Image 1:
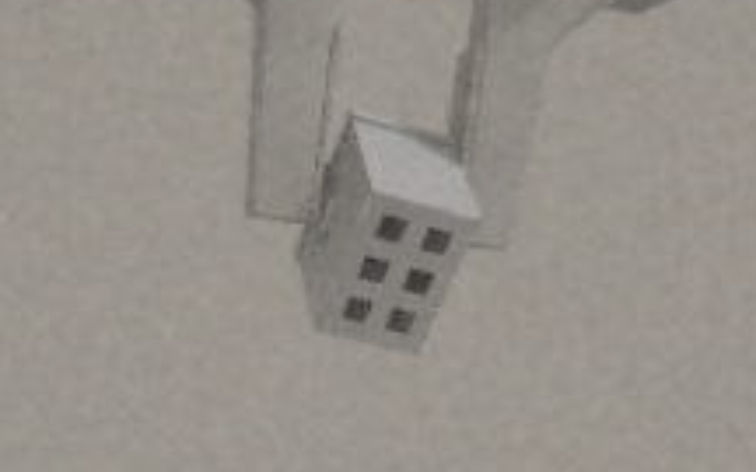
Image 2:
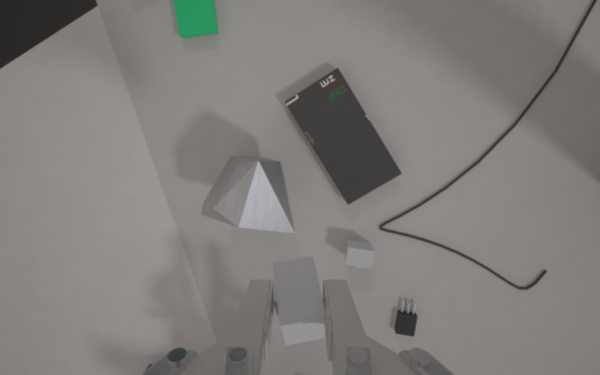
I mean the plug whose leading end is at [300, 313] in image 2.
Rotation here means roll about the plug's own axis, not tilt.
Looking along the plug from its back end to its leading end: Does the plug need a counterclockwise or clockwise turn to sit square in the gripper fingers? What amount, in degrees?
Clockwise, 9°
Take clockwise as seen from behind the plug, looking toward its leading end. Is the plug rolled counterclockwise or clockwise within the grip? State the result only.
Counterclockwise
